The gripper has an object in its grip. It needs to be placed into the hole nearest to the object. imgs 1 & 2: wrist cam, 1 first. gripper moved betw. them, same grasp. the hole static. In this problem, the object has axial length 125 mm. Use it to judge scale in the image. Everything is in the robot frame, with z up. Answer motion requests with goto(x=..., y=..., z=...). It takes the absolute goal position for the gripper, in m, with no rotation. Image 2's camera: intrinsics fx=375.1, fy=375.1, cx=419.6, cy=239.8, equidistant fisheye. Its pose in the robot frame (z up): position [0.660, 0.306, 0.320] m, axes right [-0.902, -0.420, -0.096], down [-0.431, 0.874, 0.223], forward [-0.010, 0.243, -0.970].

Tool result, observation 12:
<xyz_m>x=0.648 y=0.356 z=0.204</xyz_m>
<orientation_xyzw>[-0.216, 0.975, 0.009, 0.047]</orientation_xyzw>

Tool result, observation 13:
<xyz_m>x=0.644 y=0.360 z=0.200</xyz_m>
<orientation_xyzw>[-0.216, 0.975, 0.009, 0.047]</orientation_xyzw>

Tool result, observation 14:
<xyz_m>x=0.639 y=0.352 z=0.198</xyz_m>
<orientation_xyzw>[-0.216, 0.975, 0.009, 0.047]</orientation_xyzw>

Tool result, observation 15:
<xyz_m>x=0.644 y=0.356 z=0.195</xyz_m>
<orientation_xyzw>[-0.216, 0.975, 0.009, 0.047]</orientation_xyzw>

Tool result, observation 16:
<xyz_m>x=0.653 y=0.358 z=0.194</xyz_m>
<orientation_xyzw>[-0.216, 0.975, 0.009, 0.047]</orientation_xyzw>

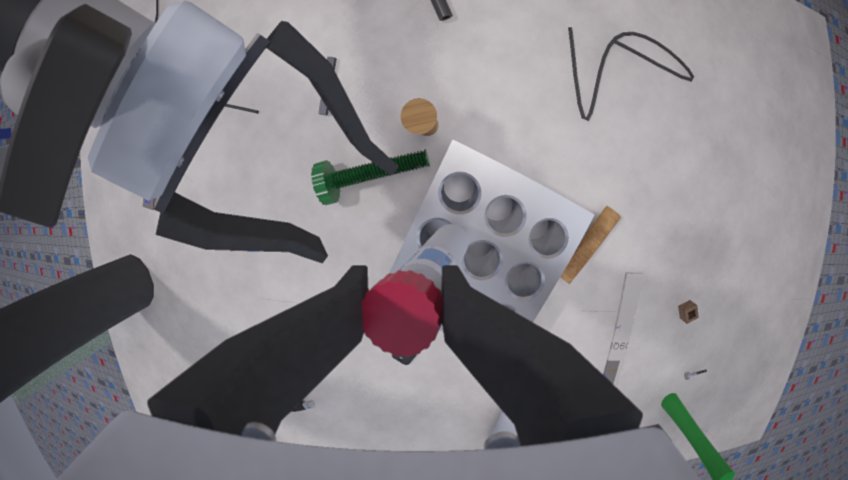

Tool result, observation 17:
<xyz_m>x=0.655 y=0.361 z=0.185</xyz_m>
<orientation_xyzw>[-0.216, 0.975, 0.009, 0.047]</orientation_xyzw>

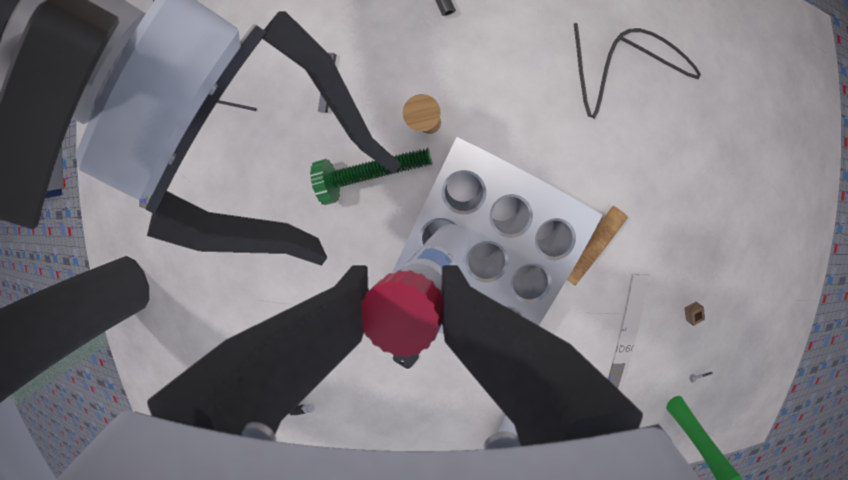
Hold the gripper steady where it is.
goto(x=0.655, y=0.361, z=0.185)
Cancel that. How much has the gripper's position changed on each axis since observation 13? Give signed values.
x=0.011 y=0.001 z=-0.015
